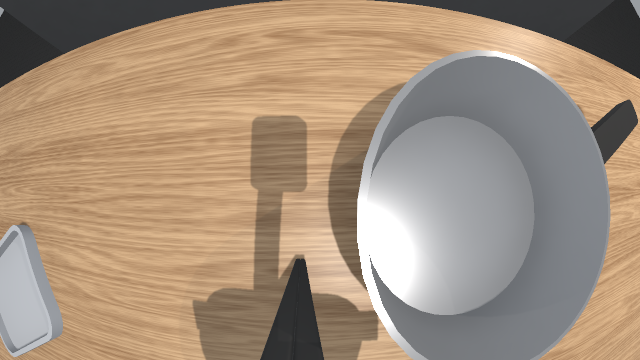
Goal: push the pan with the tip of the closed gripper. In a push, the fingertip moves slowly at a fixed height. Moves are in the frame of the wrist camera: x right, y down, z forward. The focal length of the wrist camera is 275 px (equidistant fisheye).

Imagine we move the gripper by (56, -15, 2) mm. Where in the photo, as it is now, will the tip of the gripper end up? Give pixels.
(392, 234)

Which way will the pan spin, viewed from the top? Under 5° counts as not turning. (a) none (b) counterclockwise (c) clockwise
a

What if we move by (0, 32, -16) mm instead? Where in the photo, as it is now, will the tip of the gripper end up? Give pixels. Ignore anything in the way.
(299, 321)

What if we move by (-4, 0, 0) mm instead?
(294, 261)
